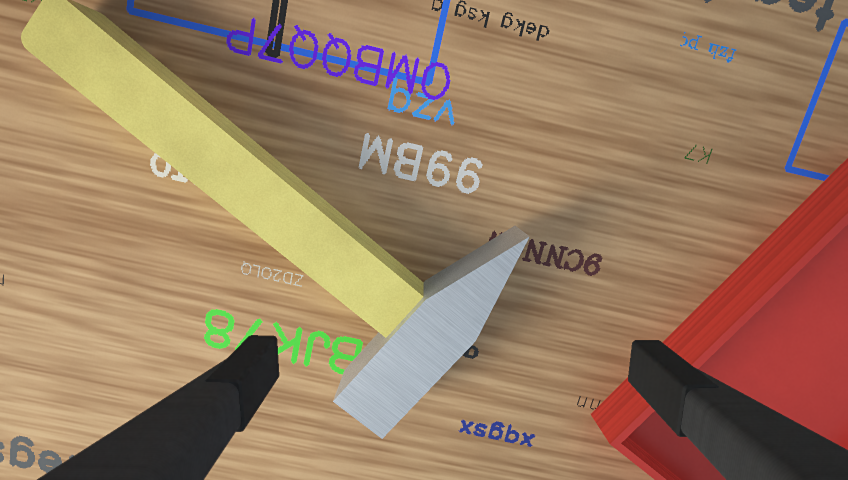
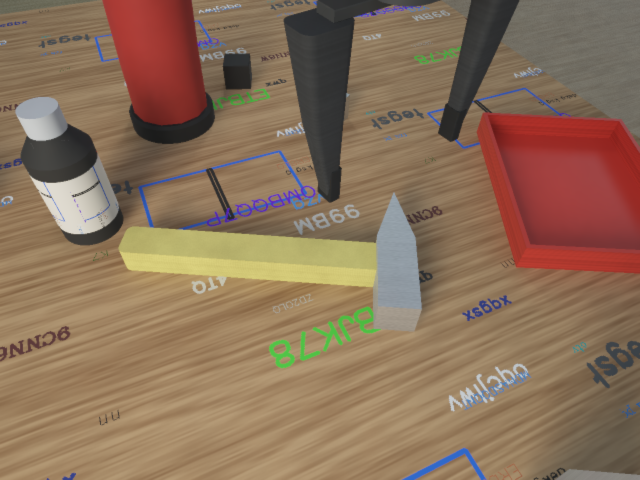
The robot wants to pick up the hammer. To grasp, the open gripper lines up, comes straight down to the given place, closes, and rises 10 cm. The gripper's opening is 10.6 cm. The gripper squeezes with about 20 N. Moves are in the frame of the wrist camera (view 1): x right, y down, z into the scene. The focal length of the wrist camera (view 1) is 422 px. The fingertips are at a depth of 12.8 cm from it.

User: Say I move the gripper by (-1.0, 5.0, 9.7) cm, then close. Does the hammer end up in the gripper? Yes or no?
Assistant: No

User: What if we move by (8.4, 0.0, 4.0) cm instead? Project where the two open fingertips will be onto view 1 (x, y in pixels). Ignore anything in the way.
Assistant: (524, 329) and (791, 332)

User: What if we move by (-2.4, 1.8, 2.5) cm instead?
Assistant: (235, 388) and (527, 391)

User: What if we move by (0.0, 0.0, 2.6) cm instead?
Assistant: (303, 337) and (594, 340)
